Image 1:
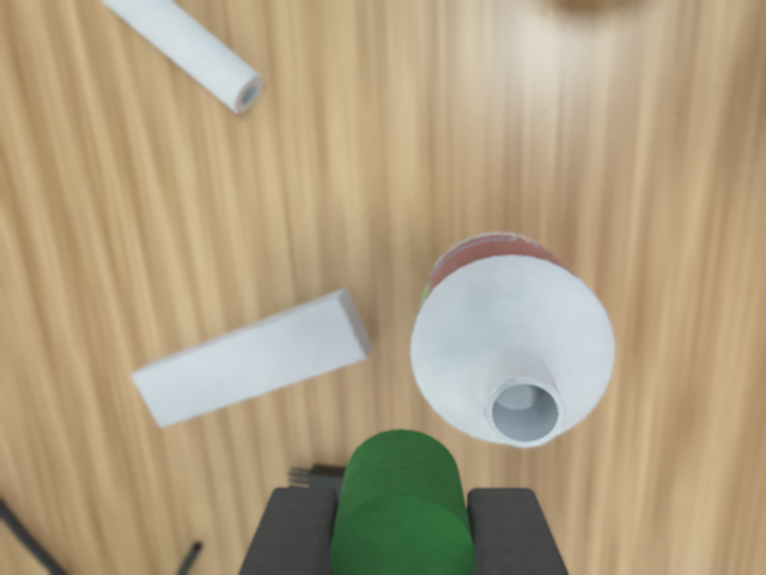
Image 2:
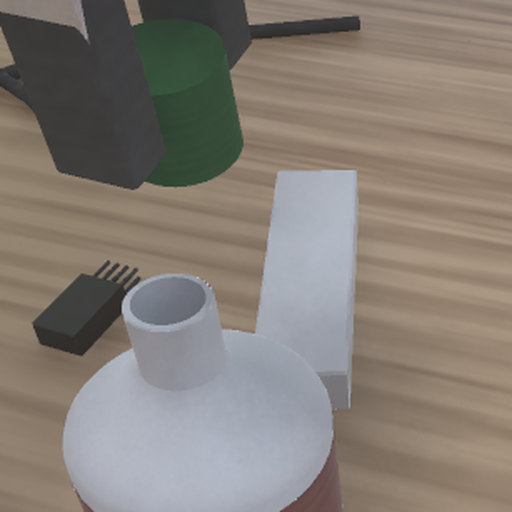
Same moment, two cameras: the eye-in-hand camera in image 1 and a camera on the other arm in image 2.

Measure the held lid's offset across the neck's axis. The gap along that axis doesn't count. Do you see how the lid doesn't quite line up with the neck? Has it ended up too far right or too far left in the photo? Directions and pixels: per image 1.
It's ended up too far left.

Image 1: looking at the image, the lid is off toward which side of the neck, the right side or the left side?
the left side

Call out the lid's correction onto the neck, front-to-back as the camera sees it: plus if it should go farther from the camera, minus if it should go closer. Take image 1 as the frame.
-4.6 mm

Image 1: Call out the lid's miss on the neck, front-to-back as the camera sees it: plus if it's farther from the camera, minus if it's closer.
+4.6 mm

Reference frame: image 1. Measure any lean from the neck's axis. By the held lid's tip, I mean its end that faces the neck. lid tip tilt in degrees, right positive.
-7

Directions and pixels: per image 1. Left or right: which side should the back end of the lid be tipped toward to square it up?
Left

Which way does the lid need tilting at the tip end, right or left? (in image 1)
Right
